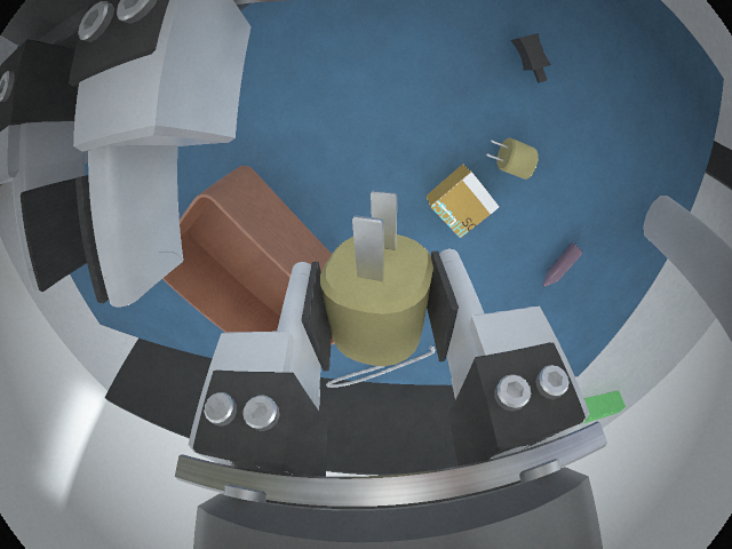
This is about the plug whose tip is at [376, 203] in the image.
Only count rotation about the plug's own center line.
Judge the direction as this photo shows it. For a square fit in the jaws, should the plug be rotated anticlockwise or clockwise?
anticlockwise
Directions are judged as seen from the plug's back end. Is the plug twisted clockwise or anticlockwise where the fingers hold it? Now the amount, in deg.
anticlockwise, 20°
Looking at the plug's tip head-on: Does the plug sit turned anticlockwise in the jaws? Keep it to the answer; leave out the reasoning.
no
